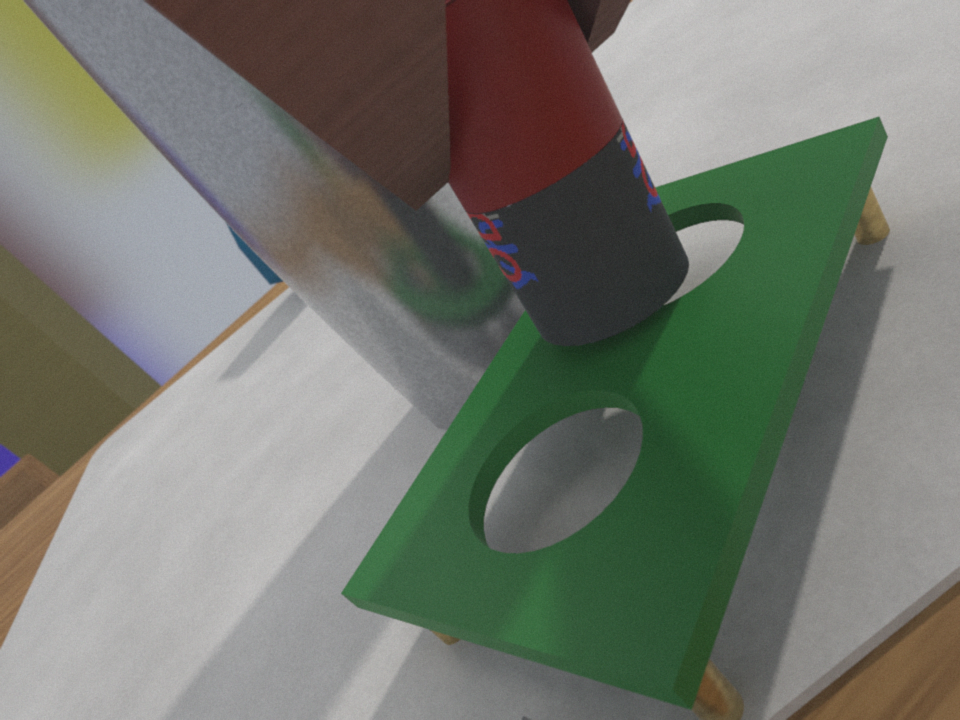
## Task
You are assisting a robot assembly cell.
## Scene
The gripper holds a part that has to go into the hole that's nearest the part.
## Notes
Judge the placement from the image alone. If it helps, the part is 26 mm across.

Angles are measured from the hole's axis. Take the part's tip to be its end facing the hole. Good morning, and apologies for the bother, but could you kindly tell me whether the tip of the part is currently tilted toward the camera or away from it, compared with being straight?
Toward
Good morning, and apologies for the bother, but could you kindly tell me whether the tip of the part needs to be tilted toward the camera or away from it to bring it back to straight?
Away
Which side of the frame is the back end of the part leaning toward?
Right
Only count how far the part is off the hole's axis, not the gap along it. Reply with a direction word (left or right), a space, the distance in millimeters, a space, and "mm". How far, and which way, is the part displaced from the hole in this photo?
left 9.9 mm
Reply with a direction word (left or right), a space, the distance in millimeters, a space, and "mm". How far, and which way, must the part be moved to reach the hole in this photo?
right 9.9 mm
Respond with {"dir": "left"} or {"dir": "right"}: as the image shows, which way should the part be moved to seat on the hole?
{"dir": "right"}
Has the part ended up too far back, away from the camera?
No
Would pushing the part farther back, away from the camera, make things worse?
No
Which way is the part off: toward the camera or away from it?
Toward the camera, 3.8 mm.
